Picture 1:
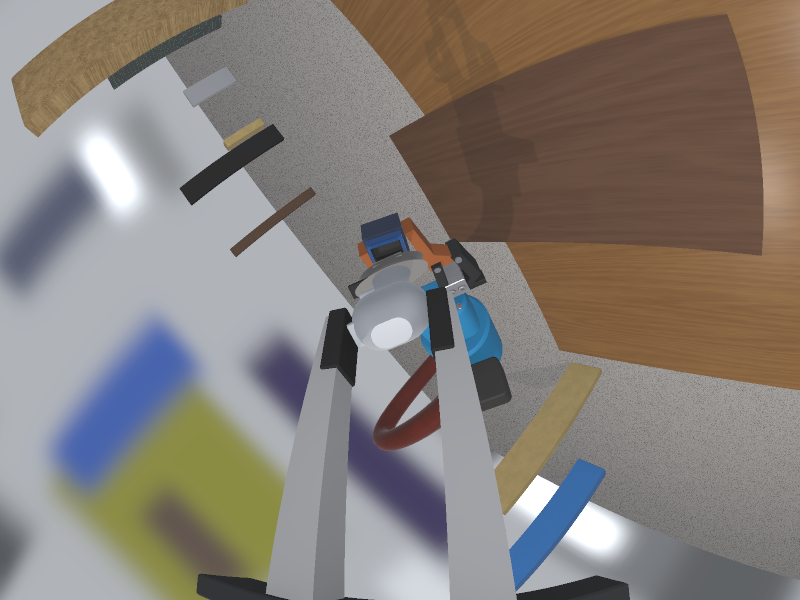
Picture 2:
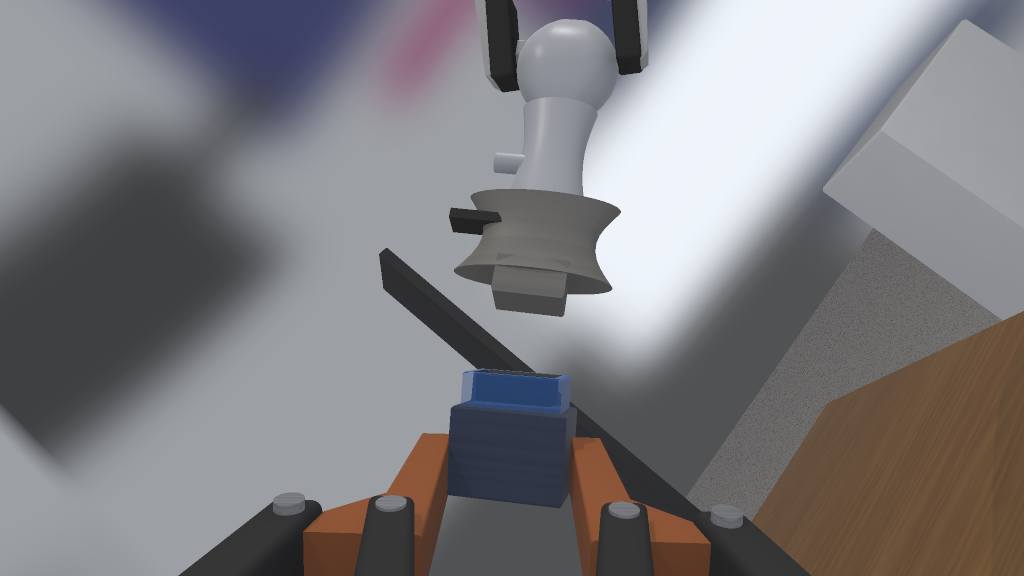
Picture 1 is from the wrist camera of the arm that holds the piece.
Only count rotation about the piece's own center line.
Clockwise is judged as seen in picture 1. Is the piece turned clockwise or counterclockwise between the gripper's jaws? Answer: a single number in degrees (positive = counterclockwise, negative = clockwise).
9
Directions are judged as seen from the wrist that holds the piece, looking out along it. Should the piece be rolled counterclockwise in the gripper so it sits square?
no
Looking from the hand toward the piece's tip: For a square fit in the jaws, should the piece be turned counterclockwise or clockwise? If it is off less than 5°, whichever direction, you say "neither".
clockwise
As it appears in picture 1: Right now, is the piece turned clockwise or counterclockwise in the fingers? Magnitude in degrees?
counterclockwise, 9°
